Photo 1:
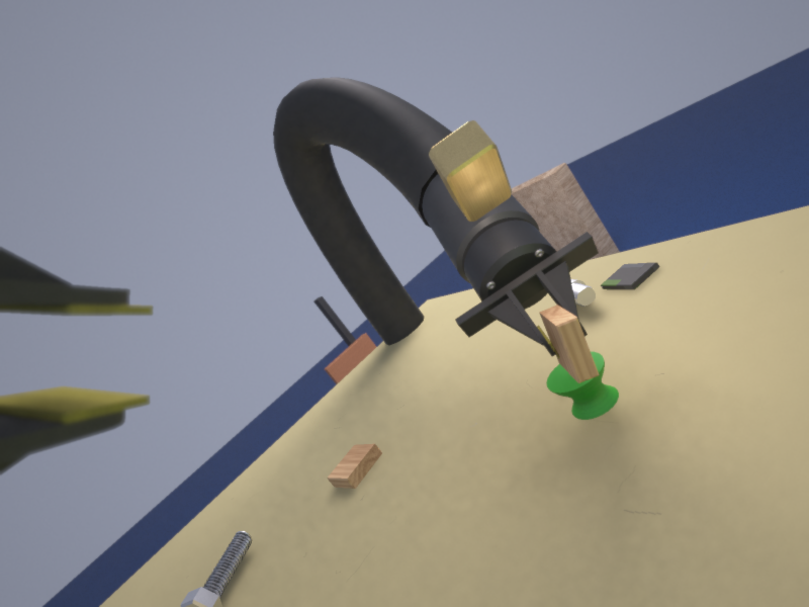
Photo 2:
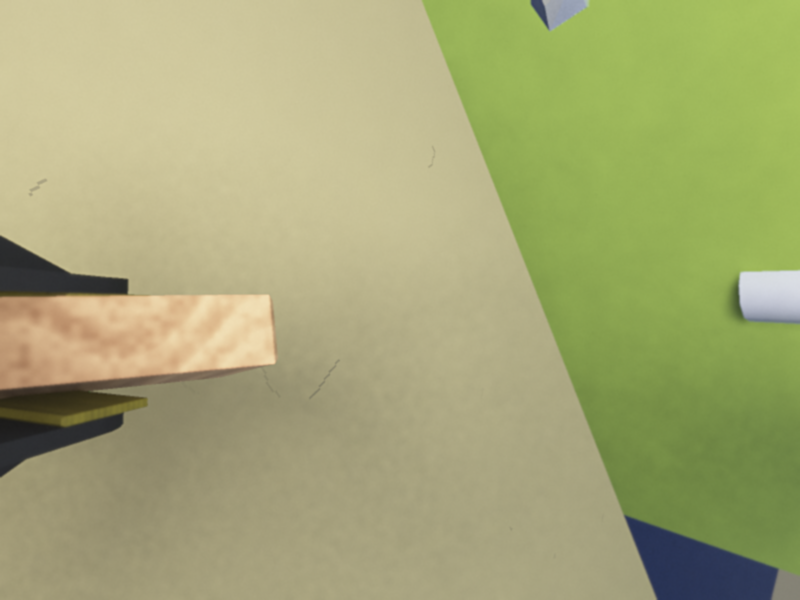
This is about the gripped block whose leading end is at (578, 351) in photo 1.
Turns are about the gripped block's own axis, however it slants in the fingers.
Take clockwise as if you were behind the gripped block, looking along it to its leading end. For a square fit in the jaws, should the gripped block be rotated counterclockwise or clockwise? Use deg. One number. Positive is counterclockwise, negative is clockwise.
-12.2
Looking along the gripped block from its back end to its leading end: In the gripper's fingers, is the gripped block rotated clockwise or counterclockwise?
counterclockwise
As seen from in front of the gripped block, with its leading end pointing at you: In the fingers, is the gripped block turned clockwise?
yes
